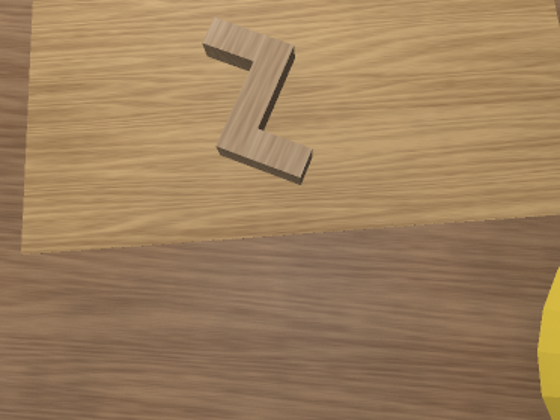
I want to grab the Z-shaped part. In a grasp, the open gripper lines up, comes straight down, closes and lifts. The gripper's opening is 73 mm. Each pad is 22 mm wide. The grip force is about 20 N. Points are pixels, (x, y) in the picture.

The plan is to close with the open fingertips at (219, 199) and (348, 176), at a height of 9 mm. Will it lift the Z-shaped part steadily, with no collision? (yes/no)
no
